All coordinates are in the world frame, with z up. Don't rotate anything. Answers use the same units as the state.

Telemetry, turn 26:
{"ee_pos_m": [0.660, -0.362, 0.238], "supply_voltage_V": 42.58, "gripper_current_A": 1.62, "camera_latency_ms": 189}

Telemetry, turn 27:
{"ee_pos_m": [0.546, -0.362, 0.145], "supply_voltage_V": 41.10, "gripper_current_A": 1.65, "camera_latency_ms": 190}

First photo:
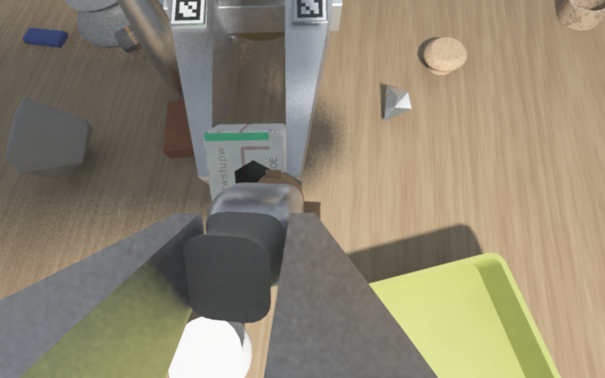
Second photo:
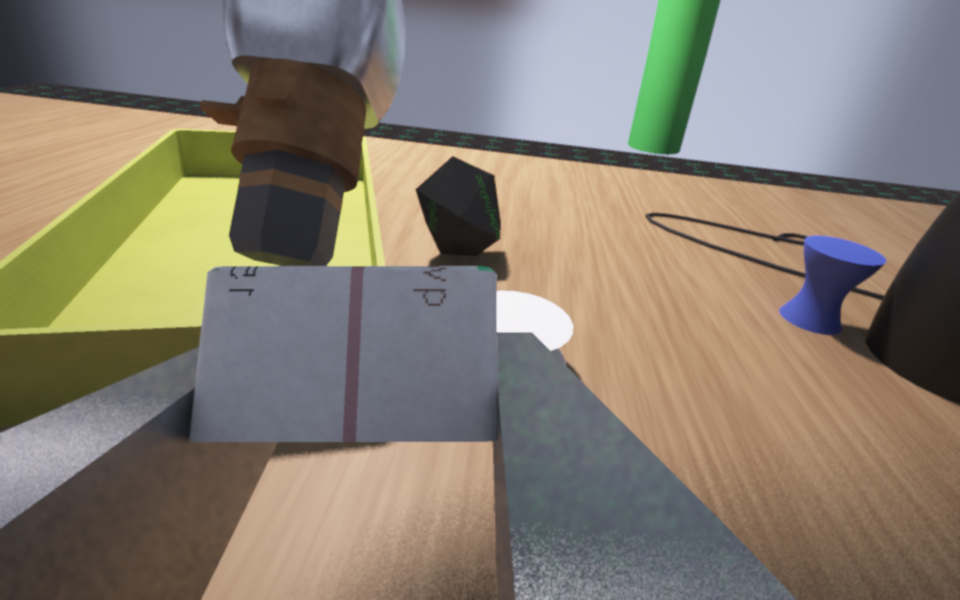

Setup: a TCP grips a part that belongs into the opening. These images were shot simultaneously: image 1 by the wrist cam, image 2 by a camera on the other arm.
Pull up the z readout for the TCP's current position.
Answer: 0.145
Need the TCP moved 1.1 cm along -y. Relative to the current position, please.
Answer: [0.000, -0.011, 0.000]
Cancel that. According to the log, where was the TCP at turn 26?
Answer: [0.660, -0.362, 0.238]
